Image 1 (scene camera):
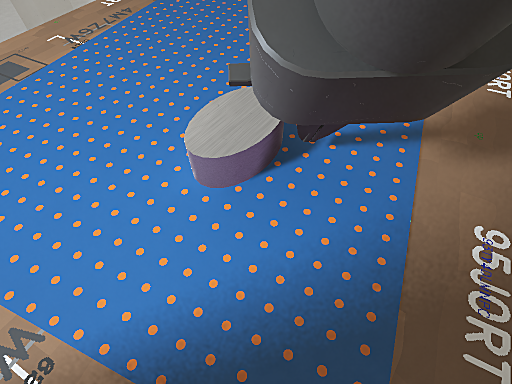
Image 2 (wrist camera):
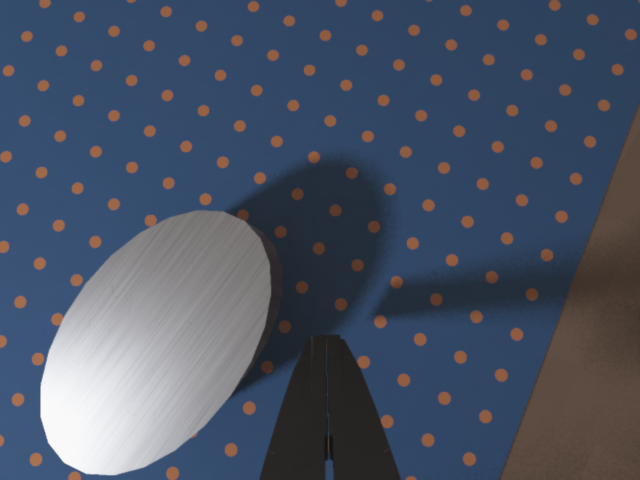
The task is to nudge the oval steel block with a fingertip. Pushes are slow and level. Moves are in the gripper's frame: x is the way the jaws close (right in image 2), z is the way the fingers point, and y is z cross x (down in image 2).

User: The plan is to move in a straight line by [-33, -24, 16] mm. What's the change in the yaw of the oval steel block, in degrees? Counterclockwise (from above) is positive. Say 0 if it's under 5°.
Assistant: 22
